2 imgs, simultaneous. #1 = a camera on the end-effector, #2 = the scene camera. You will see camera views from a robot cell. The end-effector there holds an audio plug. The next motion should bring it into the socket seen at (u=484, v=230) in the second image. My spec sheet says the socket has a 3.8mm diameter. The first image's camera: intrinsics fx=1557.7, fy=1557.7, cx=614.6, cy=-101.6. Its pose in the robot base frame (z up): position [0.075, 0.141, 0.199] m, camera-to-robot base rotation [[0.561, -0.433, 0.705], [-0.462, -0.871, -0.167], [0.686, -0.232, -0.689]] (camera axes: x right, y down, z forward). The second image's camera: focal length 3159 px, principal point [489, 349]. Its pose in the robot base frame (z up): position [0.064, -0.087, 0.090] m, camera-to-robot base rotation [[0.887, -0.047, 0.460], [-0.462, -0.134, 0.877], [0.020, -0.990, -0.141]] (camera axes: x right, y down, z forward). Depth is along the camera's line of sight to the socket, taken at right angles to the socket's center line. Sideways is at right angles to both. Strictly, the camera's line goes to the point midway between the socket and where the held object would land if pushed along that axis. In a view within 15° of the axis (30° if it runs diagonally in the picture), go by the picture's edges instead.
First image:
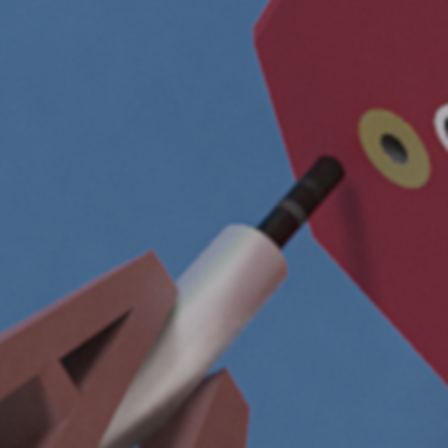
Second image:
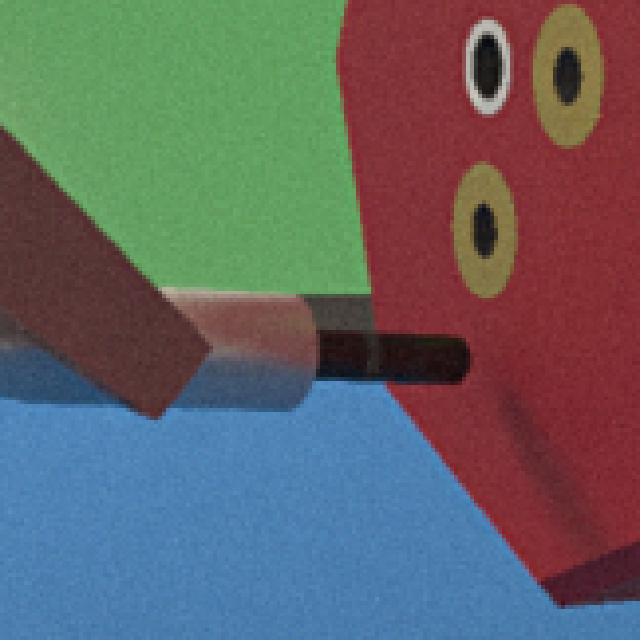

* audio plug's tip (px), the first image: [334, 164]
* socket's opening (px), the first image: [394, 148]
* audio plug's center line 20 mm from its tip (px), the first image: [216, 298]
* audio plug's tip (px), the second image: [461, 360]
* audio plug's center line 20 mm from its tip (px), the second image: [207, 349]
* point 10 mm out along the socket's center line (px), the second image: [351, 235]
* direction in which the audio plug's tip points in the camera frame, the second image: [0.82, 0.04, 0.58]
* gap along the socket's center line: 1 mm
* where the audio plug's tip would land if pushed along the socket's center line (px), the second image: [480, 359]
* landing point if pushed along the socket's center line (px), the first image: [343, 157]
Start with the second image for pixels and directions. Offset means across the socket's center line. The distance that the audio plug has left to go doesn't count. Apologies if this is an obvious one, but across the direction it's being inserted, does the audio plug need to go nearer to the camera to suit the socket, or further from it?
nearer
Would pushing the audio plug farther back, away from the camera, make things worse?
Yes
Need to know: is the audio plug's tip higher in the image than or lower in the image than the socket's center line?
lower
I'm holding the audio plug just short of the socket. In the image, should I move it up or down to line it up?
up
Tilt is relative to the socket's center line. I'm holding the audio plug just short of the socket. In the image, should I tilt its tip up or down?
Up
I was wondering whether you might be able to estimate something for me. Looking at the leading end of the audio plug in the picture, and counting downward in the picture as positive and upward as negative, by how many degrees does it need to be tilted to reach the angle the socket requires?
-5°
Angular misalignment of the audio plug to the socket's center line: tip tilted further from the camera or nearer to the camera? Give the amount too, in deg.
8° further
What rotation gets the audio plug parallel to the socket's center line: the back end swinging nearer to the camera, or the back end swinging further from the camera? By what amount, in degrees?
8° further
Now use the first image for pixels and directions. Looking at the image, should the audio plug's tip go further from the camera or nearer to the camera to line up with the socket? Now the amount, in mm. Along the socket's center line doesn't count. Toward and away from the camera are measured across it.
9 mm nearer
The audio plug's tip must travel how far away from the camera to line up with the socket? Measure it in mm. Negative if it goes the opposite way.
-9
